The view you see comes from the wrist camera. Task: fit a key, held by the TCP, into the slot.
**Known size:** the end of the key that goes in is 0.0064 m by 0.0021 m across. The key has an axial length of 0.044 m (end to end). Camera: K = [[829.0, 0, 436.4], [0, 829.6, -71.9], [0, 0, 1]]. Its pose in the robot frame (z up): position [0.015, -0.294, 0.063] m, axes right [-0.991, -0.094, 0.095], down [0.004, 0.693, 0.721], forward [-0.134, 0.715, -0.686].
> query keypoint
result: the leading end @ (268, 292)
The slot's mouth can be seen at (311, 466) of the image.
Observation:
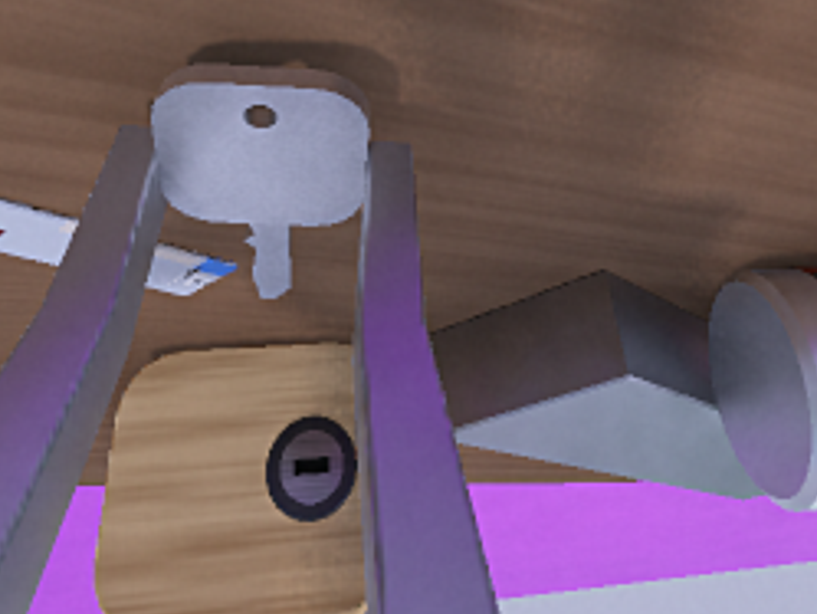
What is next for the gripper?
Tilt the key's tail end 11° down in the image, pivoting on its leading end. Roll it 6° counterclockwise, as seen from its tail end. Move the key 8.2 mm right and 8.3 mm down in the image. Then guide it straight in.
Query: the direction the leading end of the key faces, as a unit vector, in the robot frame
[0.02, 0.98, 0.19]
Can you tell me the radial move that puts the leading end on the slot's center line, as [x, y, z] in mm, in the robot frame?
[-7.4, 0.2, 9.0]
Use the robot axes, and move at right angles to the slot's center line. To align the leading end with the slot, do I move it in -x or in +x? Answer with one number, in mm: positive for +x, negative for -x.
-7.4
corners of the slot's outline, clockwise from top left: (293, 459), (329, 456), (329, 472), (293, 475)
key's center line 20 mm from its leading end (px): (265, 206)
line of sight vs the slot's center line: 11°
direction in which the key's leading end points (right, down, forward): [-0.10, 0.82, 0.57]
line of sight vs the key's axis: 32°
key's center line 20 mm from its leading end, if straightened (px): (265, 233)
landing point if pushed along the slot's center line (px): (275, 417)
